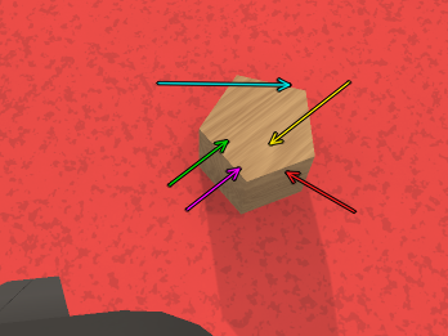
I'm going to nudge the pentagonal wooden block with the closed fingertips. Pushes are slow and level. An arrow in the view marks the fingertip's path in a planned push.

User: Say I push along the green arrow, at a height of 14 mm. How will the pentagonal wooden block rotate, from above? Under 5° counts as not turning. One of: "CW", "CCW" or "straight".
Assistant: CW
